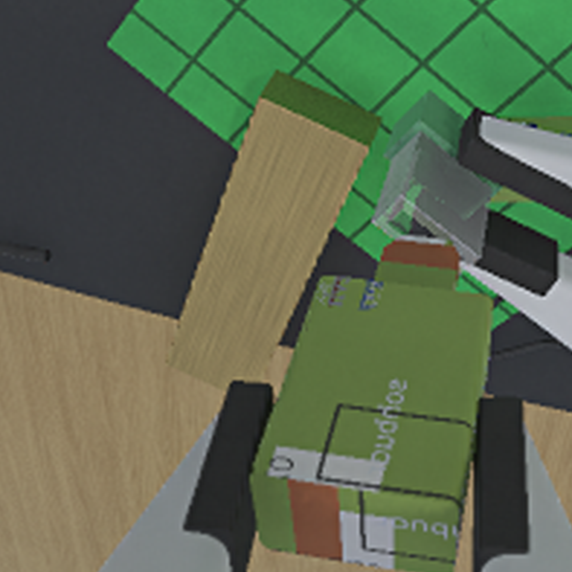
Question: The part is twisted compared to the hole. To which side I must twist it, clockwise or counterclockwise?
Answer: Clockwise
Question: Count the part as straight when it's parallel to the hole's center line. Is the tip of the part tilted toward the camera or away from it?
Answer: toward
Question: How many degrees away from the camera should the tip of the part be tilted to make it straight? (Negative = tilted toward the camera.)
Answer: 3°
